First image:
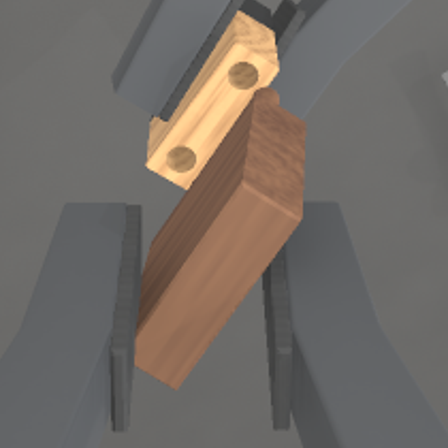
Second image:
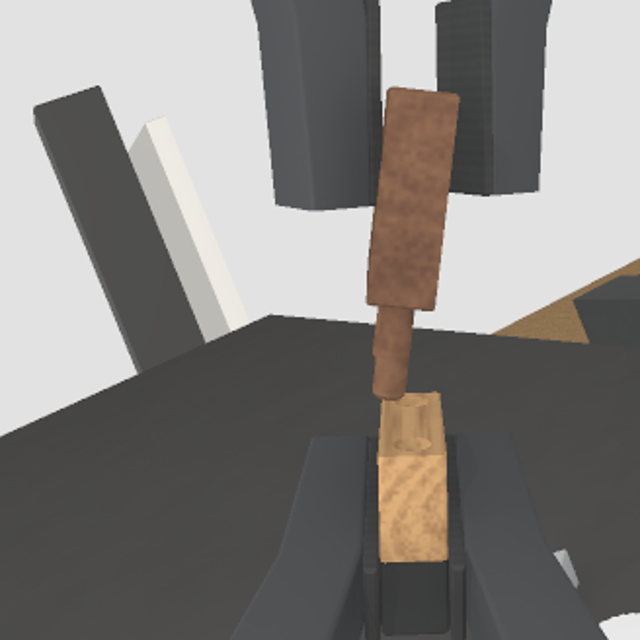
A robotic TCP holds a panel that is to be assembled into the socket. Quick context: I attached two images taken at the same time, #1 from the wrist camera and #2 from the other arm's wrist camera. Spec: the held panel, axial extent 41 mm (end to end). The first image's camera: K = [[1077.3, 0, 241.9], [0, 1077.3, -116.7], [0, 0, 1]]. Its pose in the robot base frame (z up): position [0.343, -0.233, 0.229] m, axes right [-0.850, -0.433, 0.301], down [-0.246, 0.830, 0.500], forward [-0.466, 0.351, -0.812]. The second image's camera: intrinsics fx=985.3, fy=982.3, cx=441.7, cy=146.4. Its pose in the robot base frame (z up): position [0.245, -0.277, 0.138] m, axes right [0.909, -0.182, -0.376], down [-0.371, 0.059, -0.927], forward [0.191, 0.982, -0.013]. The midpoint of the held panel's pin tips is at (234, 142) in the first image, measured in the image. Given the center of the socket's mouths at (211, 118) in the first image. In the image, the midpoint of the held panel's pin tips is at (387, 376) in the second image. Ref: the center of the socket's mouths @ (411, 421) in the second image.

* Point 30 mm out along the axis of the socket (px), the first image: (212, 225)
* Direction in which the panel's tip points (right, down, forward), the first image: [0.07, -0.22, 0.97]
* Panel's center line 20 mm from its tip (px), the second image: (403, 237)
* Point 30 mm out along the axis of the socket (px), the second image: (407, 213)
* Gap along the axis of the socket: 7.1 mm
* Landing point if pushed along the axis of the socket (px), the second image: (388, 426)
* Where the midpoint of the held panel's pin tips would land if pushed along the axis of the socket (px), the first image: (233, 120)

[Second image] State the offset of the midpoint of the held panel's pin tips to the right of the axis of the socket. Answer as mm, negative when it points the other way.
-3.3

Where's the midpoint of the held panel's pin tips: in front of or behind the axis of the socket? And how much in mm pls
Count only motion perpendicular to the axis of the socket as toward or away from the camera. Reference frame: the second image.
1.6 mm in front

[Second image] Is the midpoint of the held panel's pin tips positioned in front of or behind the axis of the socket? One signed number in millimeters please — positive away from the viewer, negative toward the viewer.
-1.6

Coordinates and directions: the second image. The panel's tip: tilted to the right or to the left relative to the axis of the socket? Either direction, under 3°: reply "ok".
Left

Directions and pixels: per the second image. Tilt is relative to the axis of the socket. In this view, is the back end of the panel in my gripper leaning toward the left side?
No

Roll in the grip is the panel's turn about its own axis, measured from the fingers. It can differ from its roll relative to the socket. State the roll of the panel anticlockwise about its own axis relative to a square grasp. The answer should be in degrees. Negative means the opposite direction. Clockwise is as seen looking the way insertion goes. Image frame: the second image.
-31

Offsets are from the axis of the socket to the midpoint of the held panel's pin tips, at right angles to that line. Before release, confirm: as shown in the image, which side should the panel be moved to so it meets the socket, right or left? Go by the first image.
Left
